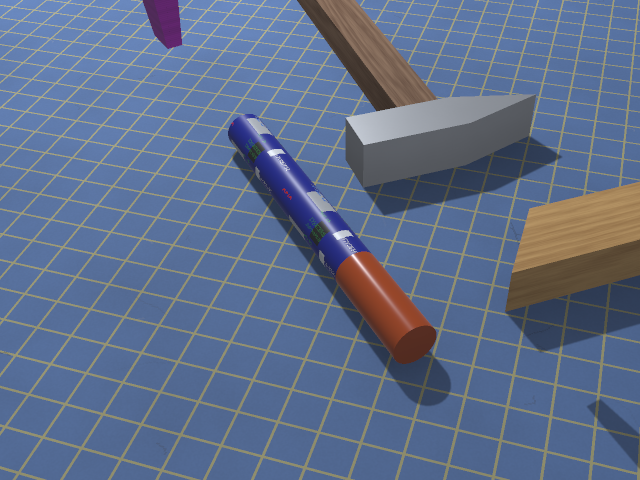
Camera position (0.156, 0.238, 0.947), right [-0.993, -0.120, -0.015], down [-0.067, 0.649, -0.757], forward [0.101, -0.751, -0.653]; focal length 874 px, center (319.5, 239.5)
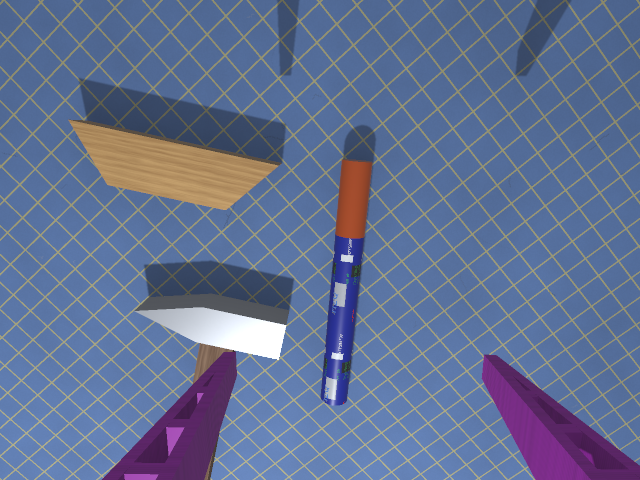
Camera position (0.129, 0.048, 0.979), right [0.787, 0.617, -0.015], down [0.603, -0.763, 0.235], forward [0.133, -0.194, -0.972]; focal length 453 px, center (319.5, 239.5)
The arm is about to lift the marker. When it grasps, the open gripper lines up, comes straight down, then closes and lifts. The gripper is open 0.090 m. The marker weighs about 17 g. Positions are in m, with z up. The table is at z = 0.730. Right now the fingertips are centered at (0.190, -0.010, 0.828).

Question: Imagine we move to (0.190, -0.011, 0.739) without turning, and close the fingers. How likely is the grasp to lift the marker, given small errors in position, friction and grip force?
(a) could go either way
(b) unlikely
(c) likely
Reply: a

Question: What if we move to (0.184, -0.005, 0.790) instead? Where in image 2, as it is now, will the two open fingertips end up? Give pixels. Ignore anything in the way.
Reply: (249, 304) and (452, 306)

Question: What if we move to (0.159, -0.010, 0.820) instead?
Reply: (172, 305) and (412, 307)

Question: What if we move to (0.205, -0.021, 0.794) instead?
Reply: (263, 359) and (464, 361)

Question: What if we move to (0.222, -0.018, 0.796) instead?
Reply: (298, 380) and (499, 383)
